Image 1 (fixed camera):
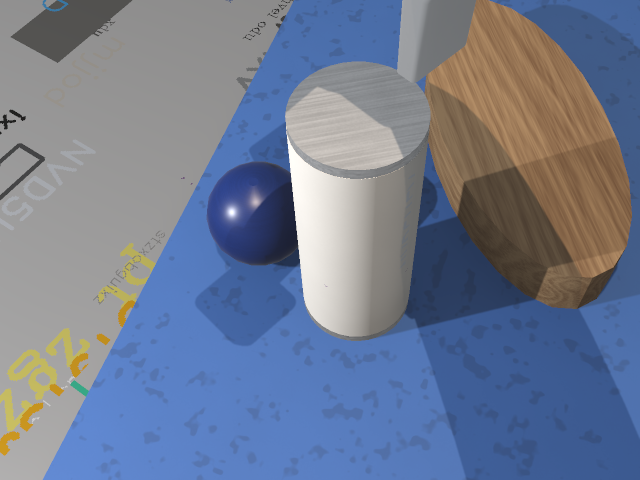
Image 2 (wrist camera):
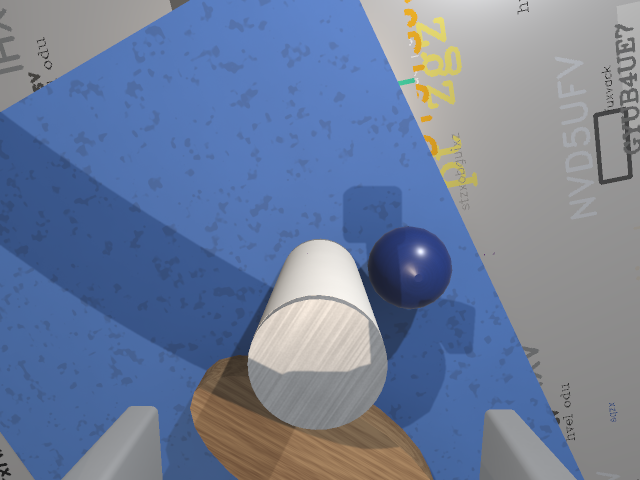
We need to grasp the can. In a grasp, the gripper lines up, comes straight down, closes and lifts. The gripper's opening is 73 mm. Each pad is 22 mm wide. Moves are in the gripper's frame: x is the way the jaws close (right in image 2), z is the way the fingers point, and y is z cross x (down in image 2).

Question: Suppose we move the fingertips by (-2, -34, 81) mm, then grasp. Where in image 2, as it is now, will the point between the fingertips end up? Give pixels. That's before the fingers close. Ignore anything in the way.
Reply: (316, 243)

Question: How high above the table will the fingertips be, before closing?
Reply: 114 mm

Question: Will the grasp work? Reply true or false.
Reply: false
